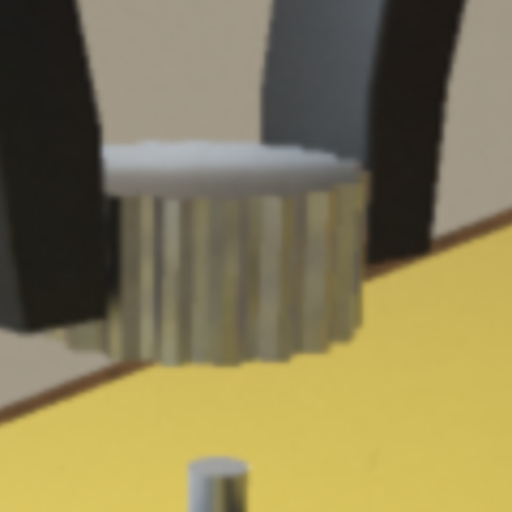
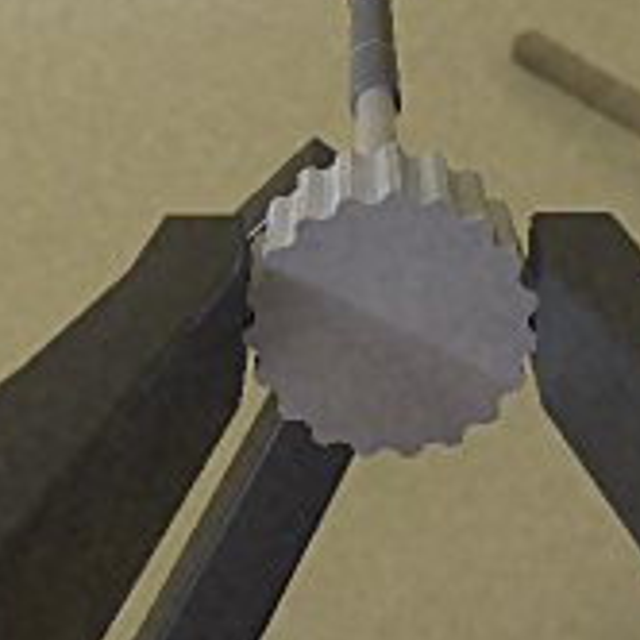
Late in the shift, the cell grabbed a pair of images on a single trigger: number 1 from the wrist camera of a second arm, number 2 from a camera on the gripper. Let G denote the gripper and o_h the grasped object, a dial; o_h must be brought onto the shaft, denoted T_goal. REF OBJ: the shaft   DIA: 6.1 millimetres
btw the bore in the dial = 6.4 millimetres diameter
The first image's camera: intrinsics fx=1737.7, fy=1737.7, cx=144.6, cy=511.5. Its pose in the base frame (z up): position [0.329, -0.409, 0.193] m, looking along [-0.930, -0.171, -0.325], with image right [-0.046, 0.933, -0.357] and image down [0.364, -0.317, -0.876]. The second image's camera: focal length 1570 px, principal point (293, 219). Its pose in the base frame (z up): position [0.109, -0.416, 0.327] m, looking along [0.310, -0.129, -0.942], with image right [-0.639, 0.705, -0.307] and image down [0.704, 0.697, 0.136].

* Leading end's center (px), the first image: (197, 321)
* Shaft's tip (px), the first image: (218, 466)
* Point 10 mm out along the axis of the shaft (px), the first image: (218, 369)
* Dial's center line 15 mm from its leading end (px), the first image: (199, 168)
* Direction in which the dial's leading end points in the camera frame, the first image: [-0.01, 0.93, 0.36]
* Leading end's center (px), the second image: (387, 273)
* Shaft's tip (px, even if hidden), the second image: (382, 255)
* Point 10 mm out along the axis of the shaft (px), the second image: (384, 286)
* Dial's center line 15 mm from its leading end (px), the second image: (391, 329)
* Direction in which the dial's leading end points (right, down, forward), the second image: [0.03, -0.38, 0.93]
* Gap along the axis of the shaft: 14.1 mm
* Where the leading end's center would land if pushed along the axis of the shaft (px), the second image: (384, 229)
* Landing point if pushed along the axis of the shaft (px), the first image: (197, 457)
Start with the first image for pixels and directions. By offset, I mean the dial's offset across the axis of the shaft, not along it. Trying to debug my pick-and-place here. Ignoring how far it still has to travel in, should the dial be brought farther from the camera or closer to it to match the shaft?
Closer
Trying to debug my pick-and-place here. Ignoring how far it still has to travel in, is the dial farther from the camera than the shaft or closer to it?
Farther
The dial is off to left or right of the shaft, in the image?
Left
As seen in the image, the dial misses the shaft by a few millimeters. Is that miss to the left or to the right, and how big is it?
To the left, 2.0 mm
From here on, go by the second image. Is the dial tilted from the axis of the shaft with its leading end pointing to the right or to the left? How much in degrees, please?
0°
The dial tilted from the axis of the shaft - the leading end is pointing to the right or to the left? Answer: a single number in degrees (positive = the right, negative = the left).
0
